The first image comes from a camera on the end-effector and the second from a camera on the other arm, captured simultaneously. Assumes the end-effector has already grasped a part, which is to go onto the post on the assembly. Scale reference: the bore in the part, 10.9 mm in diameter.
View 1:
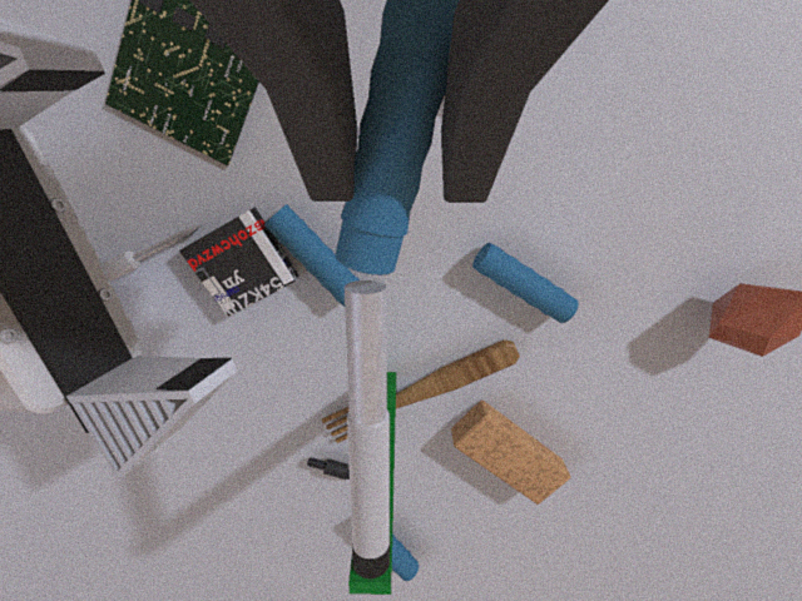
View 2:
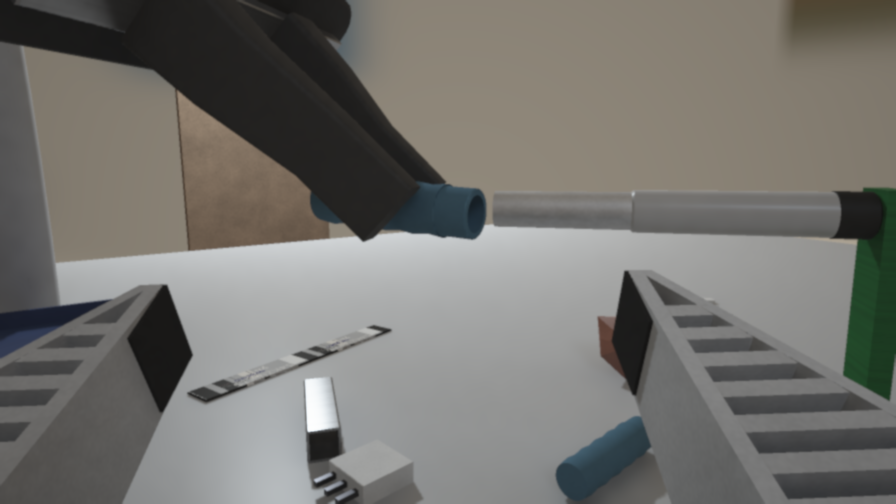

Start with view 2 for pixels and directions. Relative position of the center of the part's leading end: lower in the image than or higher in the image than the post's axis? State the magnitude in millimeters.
lower, 1.7 mm

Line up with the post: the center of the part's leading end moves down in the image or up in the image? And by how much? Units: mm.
up, 1.7 mm

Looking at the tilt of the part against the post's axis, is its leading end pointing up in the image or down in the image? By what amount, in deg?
down, 4°

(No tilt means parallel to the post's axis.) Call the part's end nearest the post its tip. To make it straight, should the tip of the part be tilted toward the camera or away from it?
The tip should be tilted 14° away from the camera.

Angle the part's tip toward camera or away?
away

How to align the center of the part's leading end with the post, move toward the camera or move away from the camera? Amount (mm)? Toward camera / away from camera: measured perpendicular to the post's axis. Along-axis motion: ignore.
toward, 0.1 mm
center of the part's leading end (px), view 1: (365, 262)
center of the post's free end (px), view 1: (365, 286)
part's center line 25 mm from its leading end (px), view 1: (390, 157)
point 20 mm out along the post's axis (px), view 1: (363, 202)
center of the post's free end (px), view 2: (495, 208)
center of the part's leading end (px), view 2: (476, 214)
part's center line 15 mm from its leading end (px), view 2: (430, 209)
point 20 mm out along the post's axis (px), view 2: (427, 207)
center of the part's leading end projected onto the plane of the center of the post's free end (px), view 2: (495, 214)
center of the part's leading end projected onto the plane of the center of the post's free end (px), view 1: (365, 284)
